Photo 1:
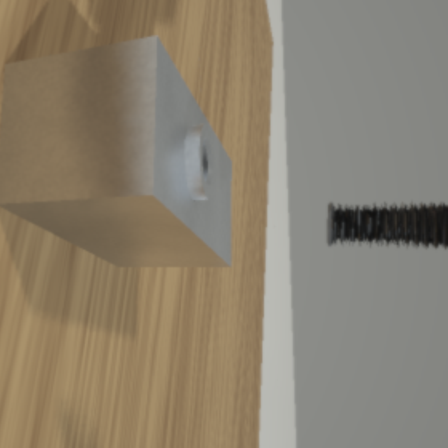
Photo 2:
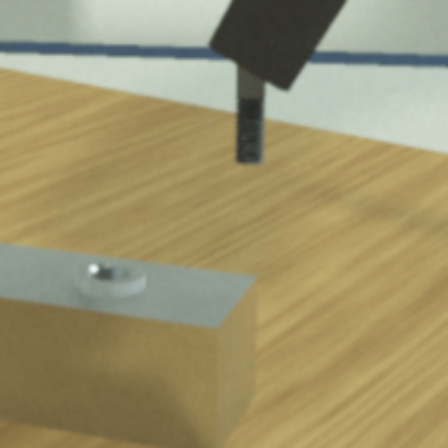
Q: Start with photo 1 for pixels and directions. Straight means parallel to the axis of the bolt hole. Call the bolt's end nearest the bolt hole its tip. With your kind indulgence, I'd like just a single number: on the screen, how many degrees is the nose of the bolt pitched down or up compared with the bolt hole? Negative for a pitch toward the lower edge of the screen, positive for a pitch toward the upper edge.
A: +2.7°
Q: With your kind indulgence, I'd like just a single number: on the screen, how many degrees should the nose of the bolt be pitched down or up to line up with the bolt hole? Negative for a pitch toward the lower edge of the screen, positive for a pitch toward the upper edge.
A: -2.7°
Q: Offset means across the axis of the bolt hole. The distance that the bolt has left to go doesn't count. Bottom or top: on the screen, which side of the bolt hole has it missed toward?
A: bottom
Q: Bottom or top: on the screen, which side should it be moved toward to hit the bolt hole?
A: top
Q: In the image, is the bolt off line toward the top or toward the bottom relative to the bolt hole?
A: Toward the bottom
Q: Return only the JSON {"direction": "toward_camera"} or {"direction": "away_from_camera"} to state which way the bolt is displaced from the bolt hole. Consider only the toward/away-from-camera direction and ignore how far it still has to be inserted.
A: {"direction": "toward_camera"}
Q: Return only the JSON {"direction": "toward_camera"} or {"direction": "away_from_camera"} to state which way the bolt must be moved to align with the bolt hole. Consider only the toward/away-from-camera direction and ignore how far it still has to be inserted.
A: {"direction": "away_from_camera"}
